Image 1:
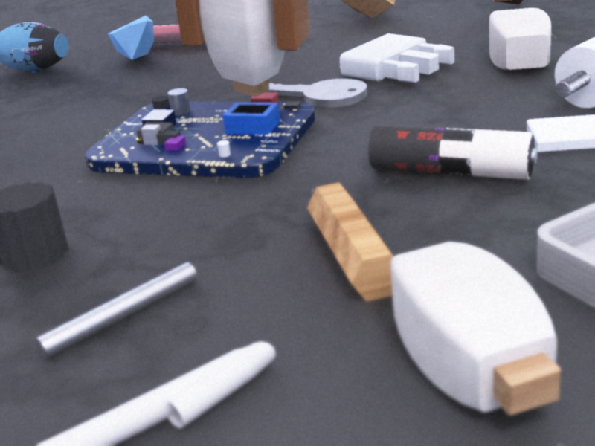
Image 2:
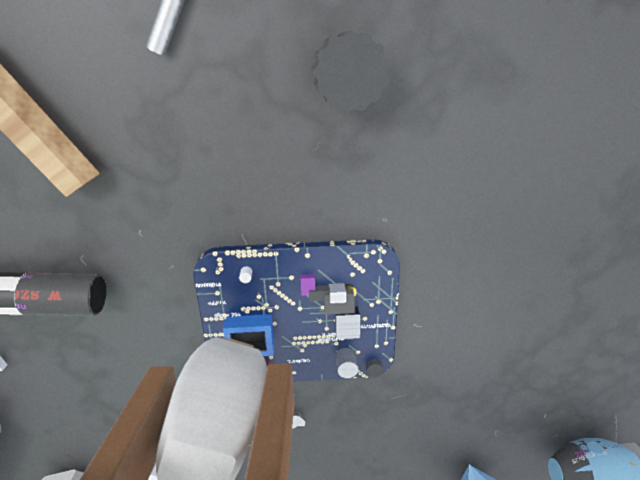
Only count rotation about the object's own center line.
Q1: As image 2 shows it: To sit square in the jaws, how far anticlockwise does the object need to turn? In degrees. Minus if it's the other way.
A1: 21
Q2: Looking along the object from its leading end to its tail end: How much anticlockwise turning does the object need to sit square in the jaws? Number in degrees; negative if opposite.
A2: -21
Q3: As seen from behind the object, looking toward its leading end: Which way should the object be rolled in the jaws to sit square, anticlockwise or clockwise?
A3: Anticlockwise
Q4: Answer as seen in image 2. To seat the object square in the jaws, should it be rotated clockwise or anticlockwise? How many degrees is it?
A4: 21° anticlockwise
